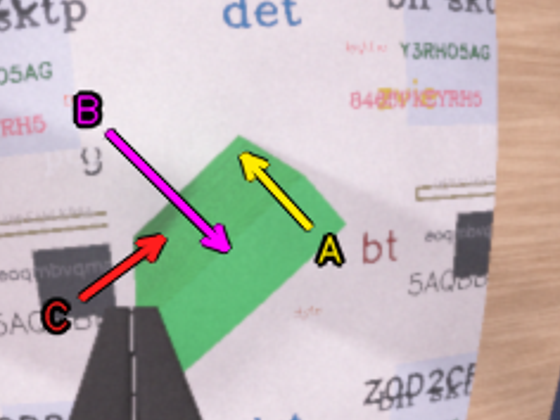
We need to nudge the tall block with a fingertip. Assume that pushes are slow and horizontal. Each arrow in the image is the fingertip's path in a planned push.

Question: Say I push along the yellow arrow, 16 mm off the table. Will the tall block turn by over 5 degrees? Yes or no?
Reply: Yes
